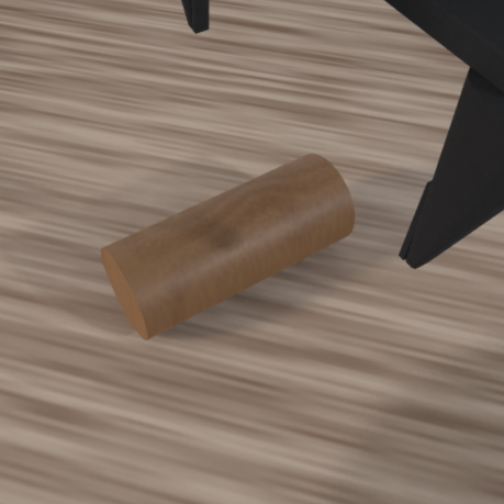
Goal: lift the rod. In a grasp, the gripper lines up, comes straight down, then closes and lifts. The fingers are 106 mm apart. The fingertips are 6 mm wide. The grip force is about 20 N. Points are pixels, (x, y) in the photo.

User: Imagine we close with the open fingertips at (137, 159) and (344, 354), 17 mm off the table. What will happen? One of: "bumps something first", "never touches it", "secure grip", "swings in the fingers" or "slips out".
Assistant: secure grip
